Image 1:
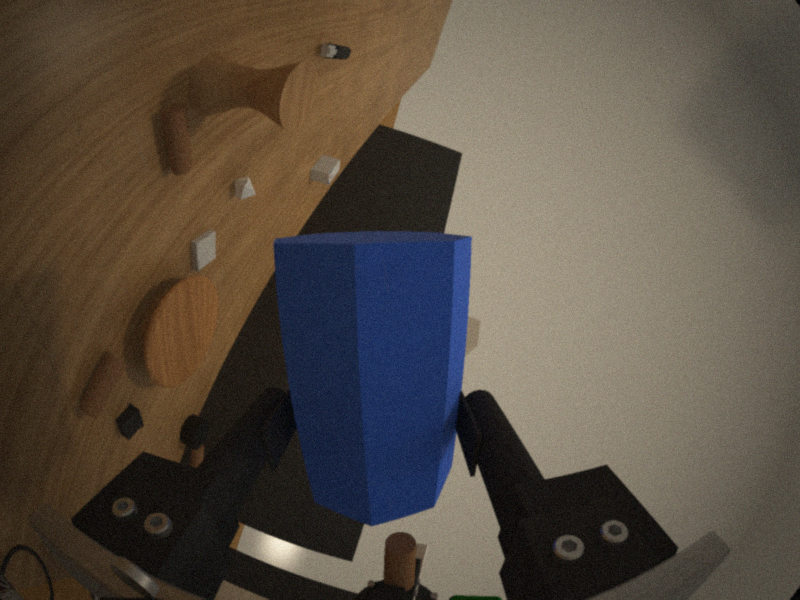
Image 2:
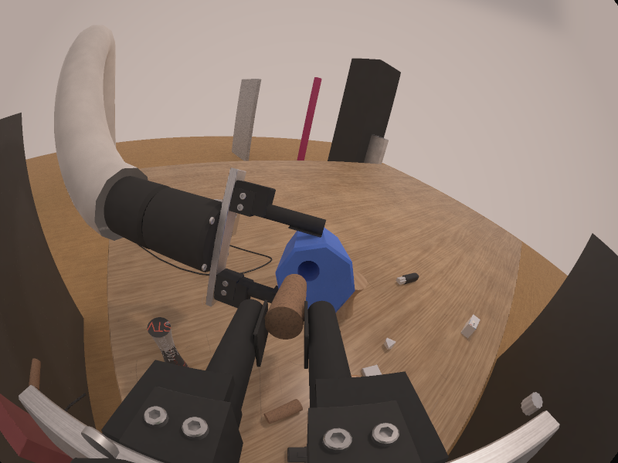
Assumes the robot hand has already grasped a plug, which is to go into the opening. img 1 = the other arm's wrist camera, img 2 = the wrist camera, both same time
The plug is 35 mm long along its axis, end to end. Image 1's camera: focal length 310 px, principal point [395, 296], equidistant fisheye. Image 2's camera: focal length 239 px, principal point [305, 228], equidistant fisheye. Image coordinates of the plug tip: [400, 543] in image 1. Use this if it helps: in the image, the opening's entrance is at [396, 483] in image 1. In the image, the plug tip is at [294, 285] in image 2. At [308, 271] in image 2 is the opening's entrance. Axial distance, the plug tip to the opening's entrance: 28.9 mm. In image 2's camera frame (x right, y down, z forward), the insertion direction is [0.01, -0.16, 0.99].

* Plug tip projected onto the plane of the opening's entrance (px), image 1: [401, 499]
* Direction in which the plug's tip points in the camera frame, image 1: [0.01, -0.98, -0.20]
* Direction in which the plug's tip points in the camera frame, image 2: [0.07, -0.16, 0.98]
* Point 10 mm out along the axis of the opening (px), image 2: [308, 277]

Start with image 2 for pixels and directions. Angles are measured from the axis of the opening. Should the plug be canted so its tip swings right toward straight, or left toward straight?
Left
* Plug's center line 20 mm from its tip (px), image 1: [399, 566]
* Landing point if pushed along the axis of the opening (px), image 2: [297, 266]

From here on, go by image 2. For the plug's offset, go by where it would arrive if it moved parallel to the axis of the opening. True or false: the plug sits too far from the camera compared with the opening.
False
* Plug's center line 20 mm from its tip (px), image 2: [289, 304]
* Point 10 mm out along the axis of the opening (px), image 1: [396, 501]

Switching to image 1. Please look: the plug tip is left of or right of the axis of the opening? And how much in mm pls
1.4 mm right

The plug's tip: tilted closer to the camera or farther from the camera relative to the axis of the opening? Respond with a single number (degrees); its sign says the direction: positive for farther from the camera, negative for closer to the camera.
3

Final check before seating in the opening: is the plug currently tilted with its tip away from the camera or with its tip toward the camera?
It is tilted with its tip 3° away from the camera.
